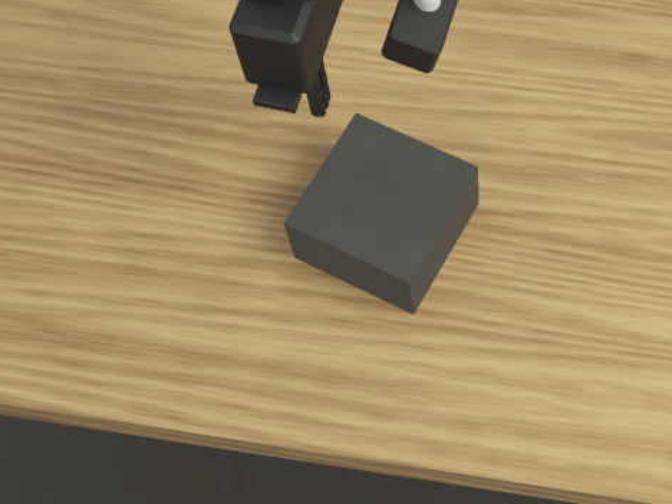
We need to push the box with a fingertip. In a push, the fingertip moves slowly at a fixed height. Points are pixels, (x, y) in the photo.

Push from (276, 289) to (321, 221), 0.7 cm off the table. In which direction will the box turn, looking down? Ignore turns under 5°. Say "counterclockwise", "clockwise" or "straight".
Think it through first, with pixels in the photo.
In the photo, it goes mostly up.
The center of mass is at (384, 213). Projected to the push's height, it's at (386, 225).
The push's line passes left of the center of mass.
Pushing up, left of the center of mass, turns it clockwise.
Answer: clockwise
